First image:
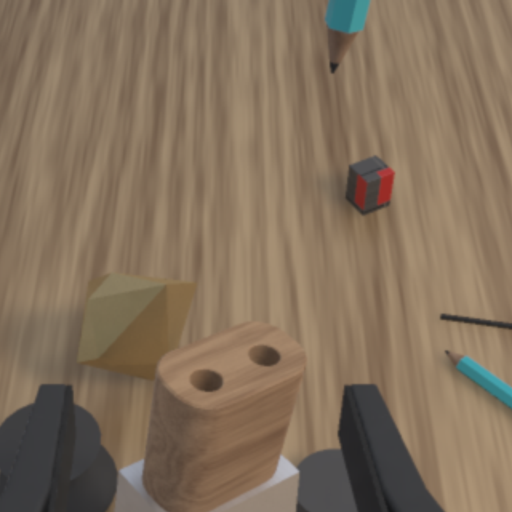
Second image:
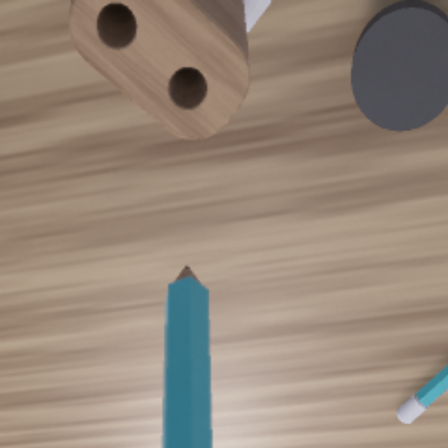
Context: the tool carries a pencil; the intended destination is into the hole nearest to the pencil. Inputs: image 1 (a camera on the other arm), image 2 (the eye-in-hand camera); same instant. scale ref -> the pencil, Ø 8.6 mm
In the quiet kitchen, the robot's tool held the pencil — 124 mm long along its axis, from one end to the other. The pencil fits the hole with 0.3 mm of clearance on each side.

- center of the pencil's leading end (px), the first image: [332, 72]
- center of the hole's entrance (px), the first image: [264, 354]
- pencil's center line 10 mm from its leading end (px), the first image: [343, 26]
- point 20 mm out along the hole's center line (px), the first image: [277, 298]
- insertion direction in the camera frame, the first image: [-0.11, 0.69, 0.71]
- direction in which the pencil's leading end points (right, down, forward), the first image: [-0.10, 0.69, 0.71]
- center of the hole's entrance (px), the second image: [187, 88]
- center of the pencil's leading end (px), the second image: [186, 267]
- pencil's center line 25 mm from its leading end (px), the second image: [186, 343]
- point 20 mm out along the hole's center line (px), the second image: [187, 124]
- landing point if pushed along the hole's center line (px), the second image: [186, 88]
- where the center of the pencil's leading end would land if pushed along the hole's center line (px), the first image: [264, 355]
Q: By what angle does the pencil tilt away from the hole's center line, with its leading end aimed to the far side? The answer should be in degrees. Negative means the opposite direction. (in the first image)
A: 0
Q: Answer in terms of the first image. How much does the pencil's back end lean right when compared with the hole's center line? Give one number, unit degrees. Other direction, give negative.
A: 0
